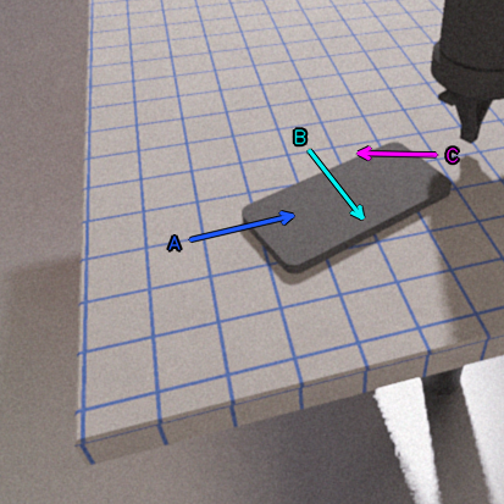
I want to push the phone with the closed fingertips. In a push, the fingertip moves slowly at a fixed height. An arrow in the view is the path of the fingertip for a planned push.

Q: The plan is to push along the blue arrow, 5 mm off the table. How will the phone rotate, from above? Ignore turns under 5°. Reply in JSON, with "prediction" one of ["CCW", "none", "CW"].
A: {"prediction": "none"}

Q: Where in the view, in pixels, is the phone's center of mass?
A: (349, 200)

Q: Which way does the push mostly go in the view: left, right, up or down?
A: right

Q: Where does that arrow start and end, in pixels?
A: From (191, 239) to (291, 215)
